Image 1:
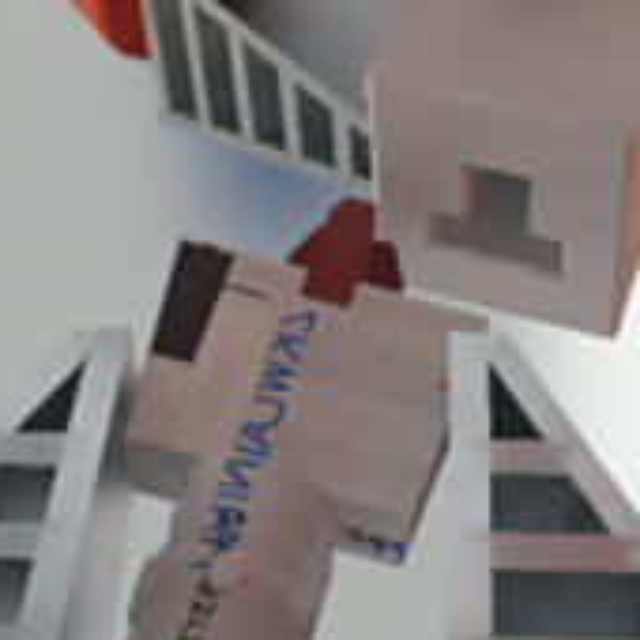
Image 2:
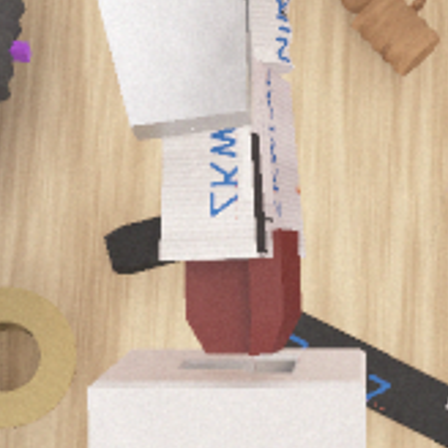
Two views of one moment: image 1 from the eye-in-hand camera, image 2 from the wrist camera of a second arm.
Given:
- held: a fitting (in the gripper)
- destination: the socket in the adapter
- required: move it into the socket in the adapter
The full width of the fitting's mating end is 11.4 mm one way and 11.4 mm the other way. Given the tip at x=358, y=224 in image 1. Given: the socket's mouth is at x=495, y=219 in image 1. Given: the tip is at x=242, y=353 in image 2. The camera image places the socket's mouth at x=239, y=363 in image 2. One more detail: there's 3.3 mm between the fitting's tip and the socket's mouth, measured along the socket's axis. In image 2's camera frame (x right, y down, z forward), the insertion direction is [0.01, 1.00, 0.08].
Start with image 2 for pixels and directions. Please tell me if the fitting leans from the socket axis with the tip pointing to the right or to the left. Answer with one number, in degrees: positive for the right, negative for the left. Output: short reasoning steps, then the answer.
Tip at x=242, y=353
20 mm back along its center line: x=236, y=171
If it were straight, that would be at x=240, y=170
The difference has a component of 4.0 px to the left
At about 9.2 px/mm, that's 4.0 / 9.2 = 0.4 mm
Its back end leans asin(0.4 / 20) = 1° that way, so its tip points to the right
=> 1
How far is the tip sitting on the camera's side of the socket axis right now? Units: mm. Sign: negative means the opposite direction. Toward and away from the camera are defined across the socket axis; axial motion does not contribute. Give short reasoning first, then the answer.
Image 2: tip at x=242, y=353, socket at x=239, y=363
Image 1: tip at x=358, y=224, socket at x=495, y=219
Let g be the gap along the axis, d the offset away from image 2's camera, and s the offset to the right in image 2
s ≈ 0.4 mm
In image 2 it looks 1.2 mm out along the axis: 0.99 g + 0.16 d = 1.2
In image 1 it looks -11.9 mm across the axis (right is positive): 0.95 d + 0.31 s = -11.9
Solving: g = 3.3 mm, d = -12.7 mm
=> 12.7
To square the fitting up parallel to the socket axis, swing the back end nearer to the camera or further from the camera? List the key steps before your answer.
If it were straight, the fitting would be seen about 81° from end-on
It's seen about 86° from end-on
Its back end leans 86 - 81 = 5° further from the camera, so its tip points nearer to the camera
=> nearer
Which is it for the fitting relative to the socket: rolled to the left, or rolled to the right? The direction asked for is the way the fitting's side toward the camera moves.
left
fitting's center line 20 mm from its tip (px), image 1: x=300, y=395
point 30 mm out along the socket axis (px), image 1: x=391, y=489
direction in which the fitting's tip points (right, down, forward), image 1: [0.27, -0.66, 0.70]
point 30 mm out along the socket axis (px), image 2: x=235, y=112
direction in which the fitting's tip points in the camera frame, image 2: [0.04, 1.00, -0.01]
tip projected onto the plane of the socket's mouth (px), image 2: x=243, y=382
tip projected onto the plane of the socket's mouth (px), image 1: x=370, y=198
